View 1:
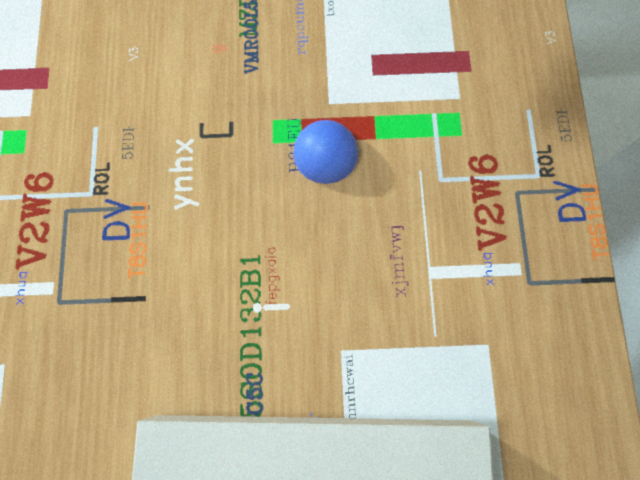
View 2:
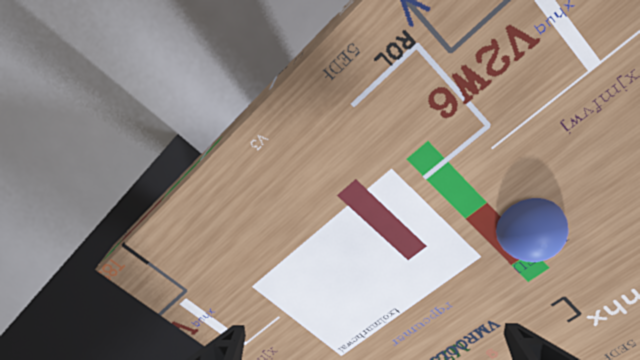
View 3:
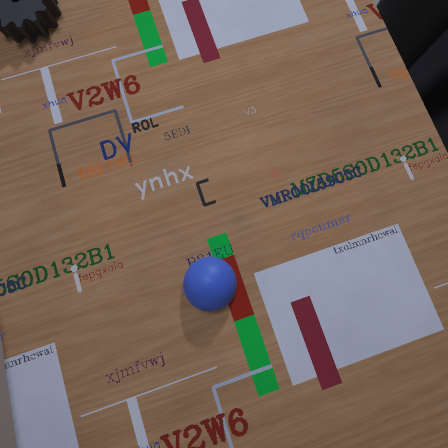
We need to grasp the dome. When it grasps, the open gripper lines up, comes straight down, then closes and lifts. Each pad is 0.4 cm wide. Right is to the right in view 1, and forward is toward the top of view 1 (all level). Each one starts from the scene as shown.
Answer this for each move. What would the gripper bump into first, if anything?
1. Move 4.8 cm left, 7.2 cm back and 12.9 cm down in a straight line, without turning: The table
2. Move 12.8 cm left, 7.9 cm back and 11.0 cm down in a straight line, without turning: The dome
